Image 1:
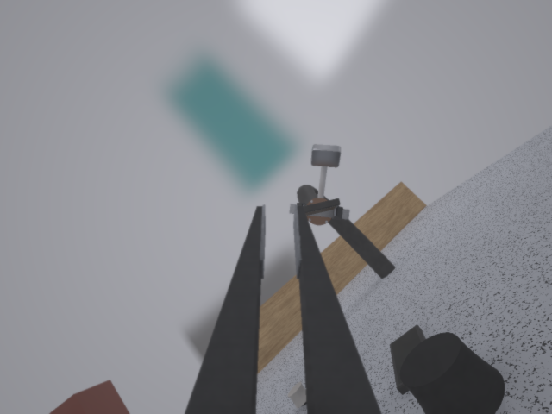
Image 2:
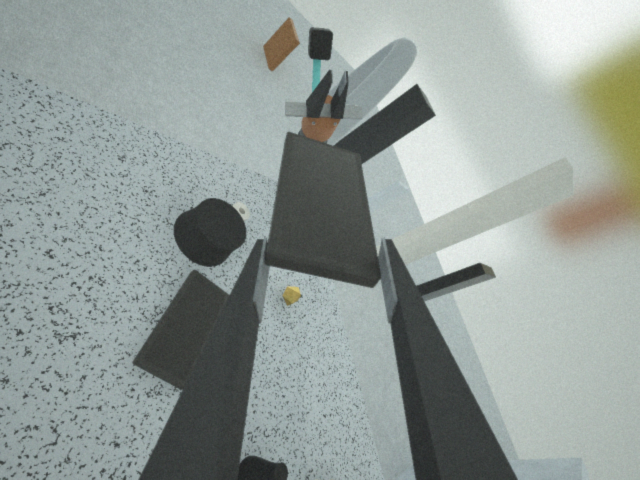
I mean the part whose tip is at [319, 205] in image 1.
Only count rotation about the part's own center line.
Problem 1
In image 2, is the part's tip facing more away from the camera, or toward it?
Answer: away
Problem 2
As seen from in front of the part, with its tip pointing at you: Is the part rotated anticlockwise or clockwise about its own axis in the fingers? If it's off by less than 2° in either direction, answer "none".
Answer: anticlockwise
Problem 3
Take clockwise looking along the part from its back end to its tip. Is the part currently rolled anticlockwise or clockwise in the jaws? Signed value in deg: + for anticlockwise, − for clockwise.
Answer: -19
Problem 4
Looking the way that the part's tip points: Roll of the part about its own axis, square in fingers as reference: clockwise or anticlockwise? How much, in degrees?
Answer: clockwise, 19°
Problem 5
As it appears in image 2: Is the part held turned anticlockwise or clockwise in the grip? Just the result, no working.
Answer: clockwise
